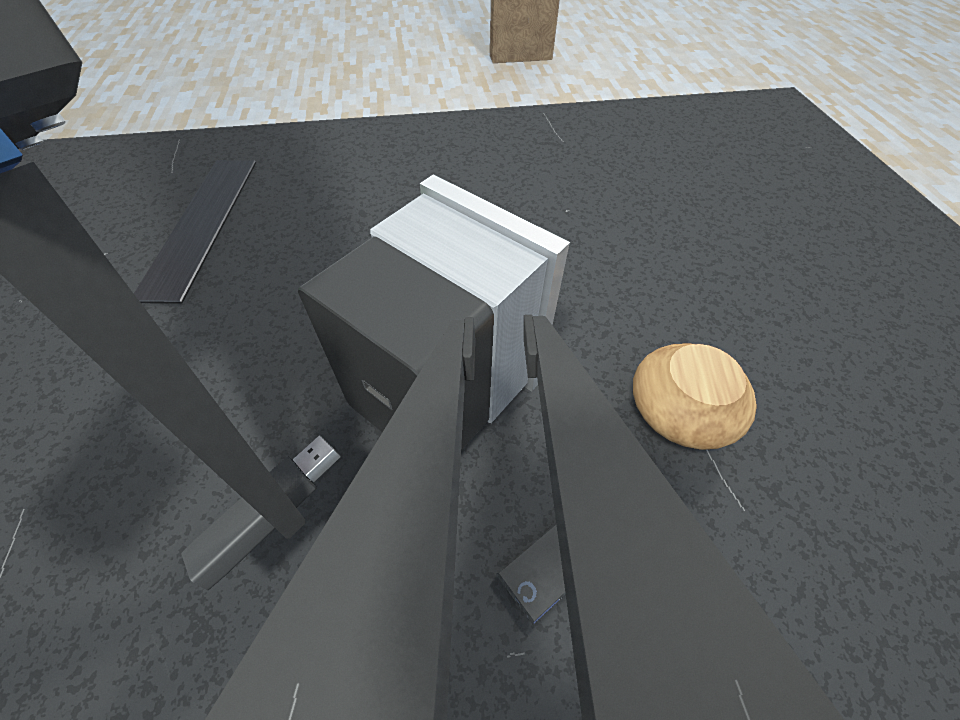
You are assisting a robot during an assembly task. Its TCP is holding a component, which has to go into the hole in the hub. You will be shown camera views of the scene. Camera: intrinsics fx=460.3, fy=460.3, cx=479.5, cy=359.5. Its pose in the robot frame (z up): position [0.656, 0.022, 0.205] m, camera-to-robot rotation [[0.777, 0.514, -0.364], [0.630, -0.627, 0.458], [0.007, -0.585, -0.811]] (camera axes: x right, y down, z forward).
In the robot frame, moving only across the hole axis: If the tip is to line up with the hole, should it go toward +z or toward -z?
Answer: +z
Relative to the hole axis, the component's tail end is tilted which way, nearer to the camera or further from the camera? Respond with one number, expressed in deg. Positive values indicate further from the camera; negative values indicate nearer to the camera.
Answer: 7
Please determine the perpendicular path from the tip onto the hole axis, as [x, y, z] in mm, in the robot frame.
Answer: [-1.1, 0.0, 2.5]
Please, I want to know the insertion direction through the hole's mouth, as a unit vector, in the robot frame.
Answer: [0.00, 1.00, 0.00]
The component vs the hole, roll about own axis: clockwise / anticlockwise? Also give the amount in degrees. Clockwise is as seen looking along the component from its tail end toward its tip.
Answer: 24 degrees anticlockwise
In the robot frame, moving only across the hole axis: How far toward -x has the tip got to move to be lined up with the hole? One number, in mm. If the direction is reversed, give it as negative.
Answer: 1.1
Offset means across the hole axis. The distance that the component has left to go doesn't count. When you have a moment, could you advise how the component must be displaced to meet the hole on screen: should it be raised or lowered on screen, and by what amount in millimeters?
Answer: Raised, 2.2 mm
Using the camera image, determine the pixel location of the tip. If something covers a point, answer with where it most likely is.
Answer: [330, 445]
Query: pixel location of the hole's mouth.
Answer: [377, 394]
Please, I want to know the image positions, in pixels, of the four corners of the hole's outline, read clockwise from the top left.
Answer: [363, 381], [388, 400], [390, 407], [366, 389]
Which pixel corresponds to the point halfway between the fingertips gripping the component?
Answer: [278, 513]
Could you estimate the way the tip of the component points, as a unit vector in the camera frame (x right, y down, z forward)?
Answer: [0.67, -0.66, 0.35]
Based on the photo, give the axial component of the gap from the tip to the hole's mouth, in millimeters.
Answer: 23.6
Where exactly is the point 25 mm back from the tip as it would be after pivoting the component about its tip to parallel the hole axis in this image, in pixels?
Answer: [269, 501]
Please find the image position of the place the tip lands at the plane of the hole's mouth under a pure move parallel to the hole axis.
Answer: [380, 399]
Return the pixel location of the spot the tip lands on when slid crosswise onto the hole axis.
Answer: [326, 440]
